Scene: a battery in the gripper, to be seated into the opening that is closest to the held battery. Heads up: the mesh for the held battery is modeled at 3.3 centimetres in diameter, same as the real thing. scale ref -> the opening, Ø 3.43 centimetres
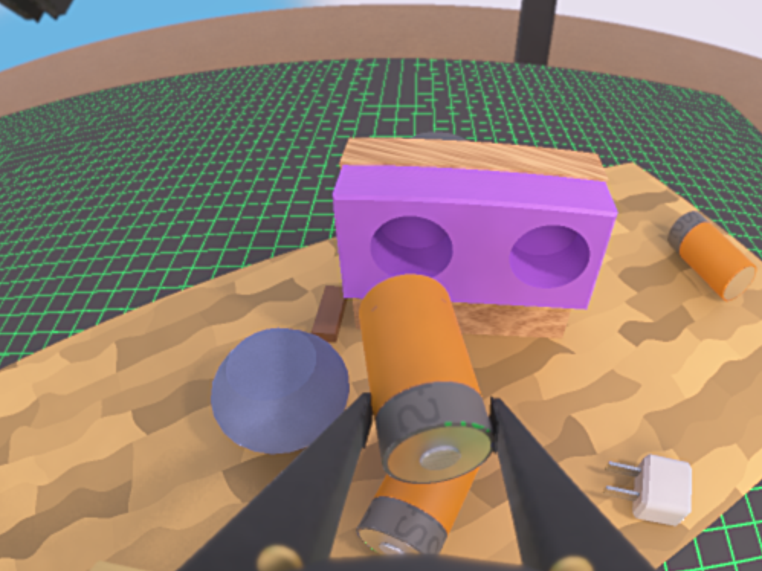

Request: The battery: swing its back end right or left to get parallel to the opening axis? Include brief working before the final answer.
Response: Tip at (404, 309)
50 mm back along its center line: (432, 424)
If it were straight, that would be at (393, 429)
The difference has a component of 38.1 px right
At about 3.39 px/mm, that's 38.1 / 3.39 = 11.2 mm
Its back end leans asin(11.2 / 50) = 13° that way, so its tip points left
Answer: left
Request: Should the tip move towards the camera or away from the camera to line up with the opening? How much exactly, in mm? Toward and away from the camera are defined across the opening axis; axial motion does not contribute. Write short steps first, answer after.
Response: Tip at (404, 309), opening at (411, 250)
Gap along the axis ≈ 37.6 mm
Pushed straight in, it lands at (411, 245)
Its miss has a component of 5.0 px towards the camera
Scale that way ≈ 1.92 px/mm
Offset = 5.0 / 1.92 = 2.6 mm
Answer: 2.6 mm away
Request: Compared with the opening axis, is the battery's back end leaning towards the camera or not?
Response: yes
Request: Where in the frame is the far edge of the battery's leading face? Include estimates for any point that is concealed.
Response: (401, 341)
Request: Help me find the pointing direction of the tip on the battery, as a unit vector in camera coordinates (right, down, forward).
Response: [-0.23, -0.75, 0.63]
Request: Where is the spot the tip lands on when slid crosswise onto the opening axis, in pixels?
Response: (404, 314)
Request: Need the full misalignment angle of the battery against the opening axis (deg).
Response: 13
